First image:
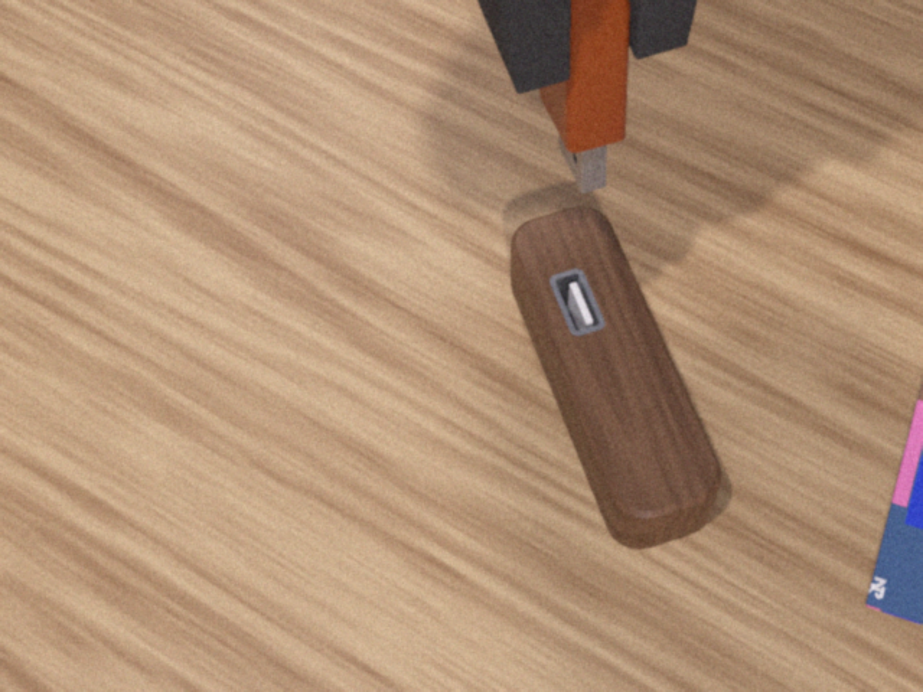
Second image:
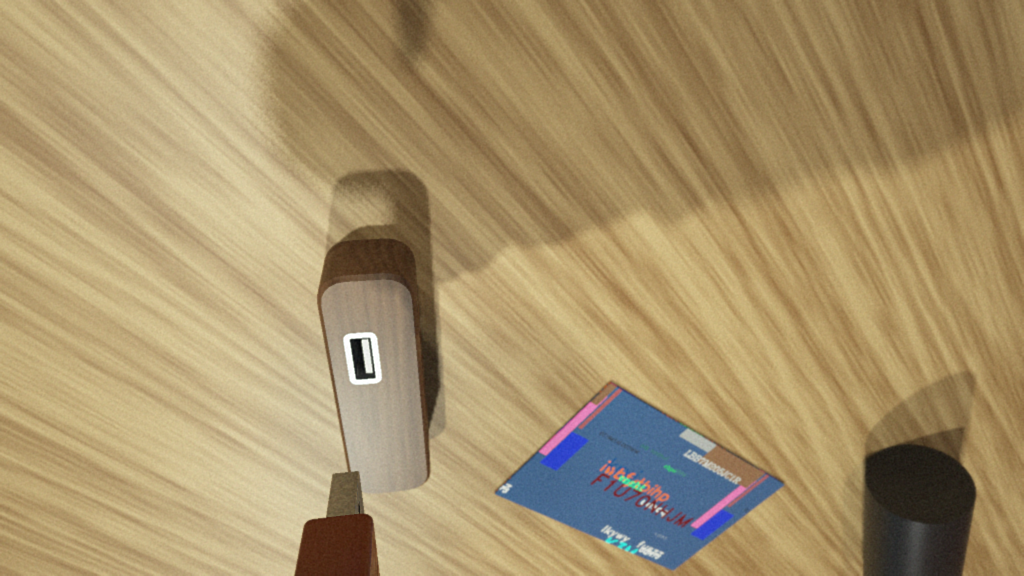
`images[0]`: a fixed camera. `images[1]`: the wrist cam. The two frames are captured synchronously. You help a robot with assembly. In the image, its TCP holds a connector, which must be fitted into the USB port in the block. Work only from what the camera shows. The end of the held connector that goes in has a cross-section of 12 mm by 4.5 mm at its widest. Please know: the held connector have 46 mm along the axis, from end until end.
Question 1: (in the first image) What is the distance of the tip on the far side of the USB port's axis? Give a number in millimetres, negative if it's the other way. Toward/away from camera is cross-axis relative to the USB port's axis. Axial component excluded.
2.5
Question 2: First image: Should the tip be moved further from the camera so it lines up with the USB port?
No
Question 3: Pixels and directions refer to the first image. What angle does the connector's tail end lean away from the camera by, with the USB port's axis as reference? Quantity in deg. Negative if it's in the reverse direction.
8
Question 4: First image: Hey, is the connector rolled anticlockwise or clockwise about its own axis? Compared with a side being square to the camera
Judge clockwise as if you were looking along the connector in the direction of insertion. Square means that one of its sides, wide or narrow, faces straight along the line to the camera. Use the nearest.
Anticlockwise
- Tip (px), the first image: (582, 167)
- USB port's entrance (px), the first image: (577, 302)
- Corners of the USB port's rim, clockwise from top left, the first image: (554, 280), (577, 273), (600, 324), (576, 331)
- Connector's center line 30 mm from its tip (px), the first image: (582, 34)
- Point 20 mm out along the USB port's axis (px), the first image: (581, 247)
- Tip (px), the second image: (349, 498)
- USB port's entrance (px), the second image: (363, 359)
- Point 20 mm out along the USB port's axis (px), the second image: (357, 420)
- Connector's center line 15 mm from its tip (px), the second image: (342, 568)
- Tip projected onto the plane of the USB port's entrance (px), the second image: (362, 349)
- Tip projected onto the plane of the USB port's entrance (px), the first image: (573, 291)
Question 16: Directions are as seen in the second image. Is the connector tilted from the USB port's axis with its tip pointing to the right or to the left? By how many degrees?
Right, 1°
